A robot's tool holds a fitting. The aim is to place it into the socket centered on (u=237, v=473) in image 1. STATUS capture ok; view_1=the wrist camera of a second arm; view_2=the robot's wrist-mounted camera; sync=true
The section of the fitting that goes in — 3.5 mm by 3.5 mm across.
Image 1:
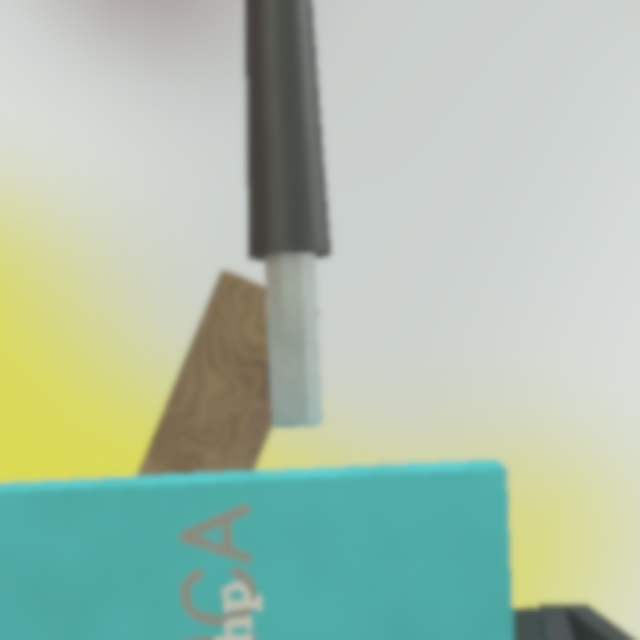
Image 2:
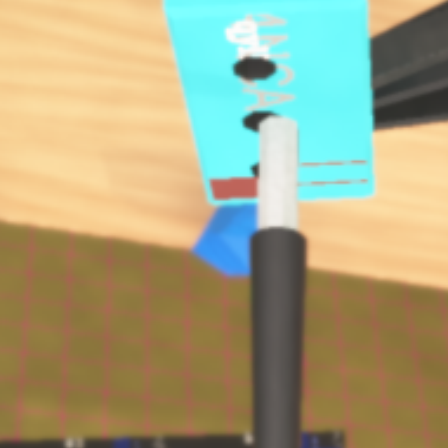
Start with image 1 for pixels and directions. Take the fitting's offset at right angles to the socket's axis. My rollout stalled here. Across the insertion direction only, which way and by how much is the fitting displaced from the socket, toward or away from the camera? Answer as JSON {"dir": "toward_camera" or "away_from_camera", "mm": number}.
{"dir": "toward_camera", "mm": 2.0}
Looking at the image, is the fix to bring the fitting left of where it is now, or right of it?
The fix is to bring it left.
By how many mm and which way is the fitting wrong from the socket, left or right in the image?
4.4 mm right
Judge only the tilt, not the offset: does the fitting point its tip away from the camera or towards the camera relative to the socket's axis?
Towards
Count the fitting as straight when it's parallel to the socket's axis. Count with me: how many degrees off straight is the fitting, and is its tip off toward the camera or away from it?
2 degrees, toward the camera.
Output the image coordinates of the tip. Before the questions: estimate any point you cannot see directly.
(297, 425)
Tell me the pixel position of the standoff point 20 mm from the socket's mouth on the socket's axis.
(223, 185)
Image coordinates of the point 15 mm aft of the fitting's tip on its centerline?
(287, 207)
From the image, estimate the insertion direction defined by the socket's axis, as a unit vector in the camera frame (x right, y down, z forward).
[0.05, 1.00, 0.08]
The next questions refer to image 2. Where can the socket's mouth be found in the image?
(262, 121)
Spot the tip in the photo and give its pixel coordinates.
(279, 125)
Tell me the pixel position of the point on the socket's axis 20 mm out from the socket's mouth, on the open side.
(267, 316)
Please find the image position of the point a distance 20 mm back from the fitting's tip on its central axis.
(277, 327)
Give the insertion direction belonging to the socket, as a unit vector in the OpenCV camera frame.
[-0.03, -0.96, 0.27]
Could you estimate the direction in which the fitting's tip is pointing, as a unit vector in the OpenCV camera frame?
[0.00, -0.96, 0.26]
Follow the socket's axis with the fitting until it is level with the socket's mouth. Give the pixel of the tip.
(278, 96)
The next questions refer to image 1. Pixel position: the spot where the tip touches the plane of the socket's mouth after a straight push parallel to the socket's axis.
(299, 469)
